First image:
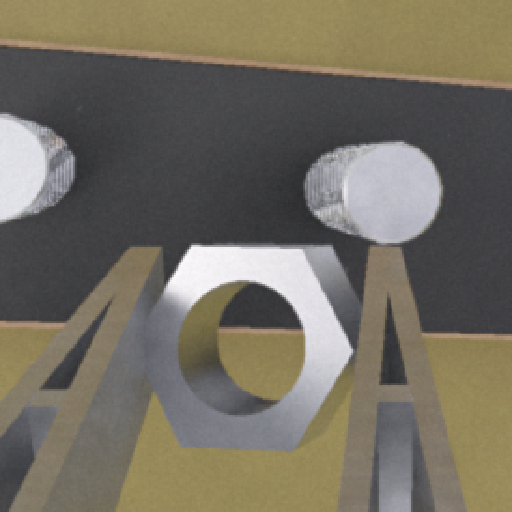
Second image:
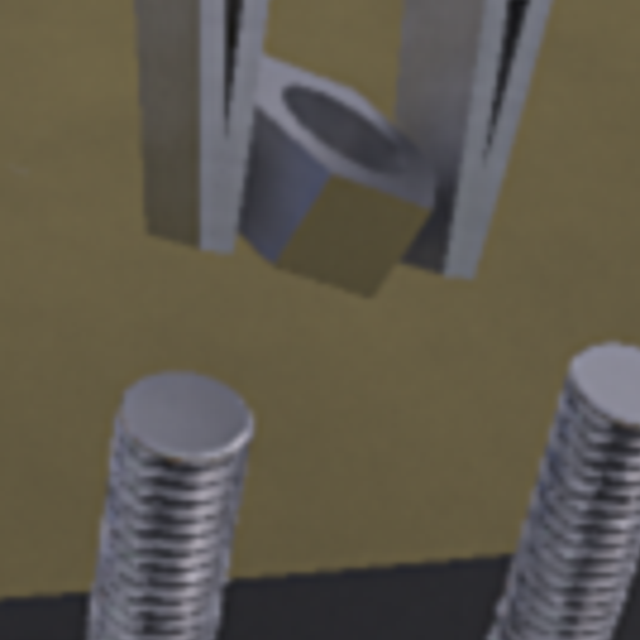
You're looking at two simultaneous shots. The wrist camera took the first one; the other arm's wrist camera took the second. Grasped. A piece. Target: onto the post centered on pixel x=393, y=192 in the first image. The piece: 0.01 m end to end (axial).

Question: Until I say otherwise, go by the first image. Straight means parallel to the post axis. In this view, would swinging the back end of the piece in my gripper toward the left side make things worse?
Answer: Yes
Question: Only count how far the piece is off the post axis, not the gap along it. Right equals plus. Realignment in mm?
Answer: 14 mm
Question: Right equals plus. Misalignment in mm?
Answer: -14 mm
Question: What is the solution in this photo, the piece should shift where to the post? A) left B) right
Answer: B
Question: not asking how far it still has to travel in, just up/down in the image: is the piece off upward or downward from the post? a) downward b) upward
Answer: a
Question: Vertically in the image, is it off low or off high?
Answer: Low
